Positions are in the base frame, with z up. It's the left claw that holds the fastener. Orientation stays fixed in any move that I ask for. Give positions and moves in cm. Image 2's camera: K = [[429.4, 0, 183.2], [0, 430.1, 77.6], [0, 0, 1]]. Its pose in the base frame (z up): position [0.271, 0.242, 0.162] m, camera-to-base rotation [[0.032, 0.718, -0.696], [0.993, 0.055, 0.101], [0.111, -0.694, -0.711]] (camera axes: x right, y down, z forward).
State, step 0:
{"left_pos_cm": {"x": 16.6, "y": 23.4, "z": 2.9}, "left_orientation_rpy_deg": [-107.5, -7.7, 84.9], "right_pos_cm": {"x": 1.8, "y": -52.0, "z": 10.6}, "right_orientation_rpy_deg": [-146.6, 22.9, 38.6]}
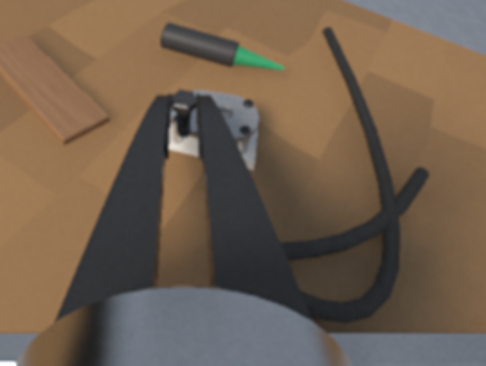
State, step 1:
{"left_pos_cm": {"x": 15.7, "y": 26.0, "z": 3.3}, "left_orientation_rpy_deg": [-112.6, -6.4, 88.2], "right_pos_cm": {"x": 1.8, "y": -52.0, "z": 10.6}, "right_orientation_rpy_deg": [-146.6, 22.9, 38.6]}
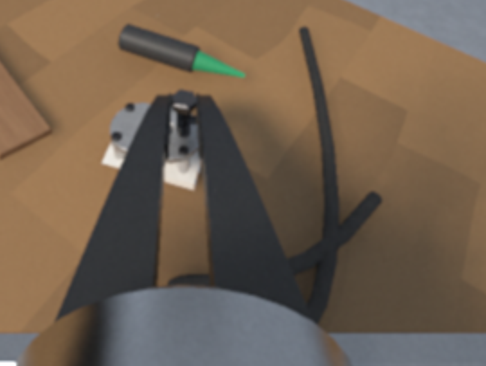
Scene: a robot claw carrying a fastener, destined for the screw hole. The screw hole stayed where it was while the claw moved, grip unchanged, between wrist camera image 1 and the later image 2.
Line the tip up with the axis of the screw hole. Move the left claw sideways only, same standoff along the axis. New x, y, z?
{"x": 15.3, "y": 25.3, "z": 3.2}
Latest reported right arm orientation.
[-146.6, 22.9, 38.6]
